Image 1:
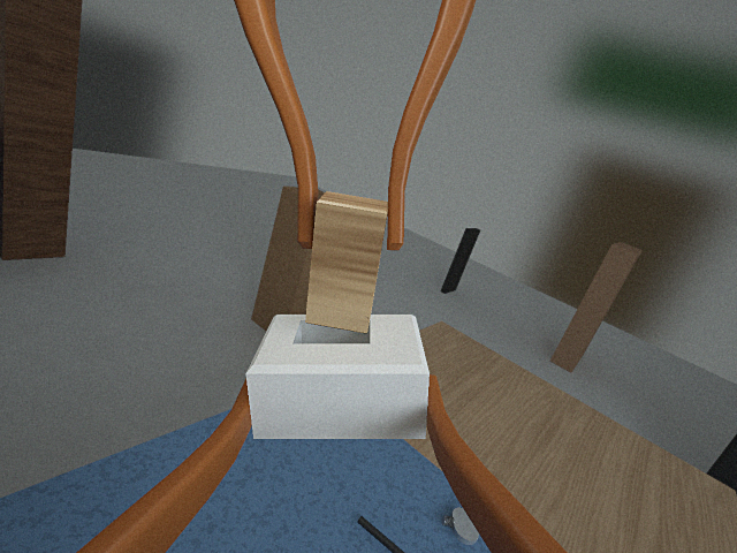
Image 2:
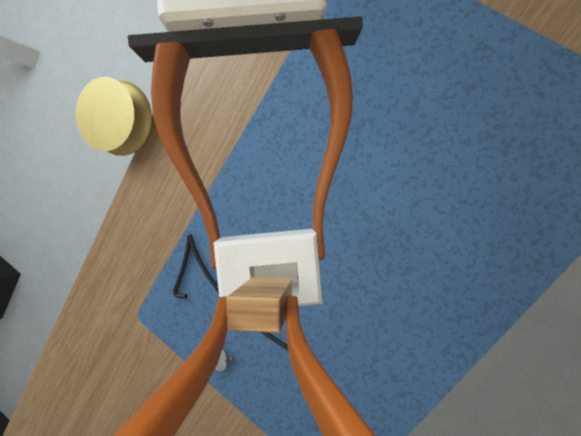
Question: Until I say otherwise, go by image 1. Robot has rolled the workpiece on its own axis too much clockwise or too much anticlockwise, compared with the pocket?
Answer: clockwise

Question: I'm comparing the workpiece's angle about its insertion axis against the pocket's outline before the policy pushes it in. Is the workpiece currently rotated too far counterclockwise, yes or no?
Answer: No.

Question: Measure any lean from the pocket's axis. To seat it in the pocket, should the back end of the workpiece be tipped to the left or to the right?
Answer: left

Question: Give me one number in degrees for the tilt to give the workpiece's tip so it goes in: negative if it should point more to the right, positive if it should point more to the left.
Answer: -8°

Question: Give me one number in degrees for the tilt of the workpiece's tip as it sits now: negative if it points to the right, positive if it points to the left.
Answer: +8°

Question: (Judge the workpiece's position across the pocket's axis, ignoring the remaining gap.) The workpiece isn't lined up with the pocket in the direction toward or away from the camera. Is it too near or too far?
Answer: Too far

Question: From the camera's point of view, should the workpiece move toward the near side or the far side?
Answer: Toward the near side.

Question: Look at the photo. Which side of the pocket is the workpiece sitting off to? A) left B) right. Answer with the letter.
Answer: B

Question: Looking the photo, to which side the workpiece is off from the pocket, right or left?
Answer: Right

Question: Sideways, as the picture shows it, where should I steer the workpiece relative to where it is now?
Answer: Further left

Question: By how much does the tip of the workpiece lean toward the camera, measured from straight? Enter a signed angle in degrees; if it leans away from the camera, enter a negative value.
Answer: -5°

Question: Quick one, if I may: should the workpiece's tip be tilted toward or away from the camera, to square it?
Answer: Toward

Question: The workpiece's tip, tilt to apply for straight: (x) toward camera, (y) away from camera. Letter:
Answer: x
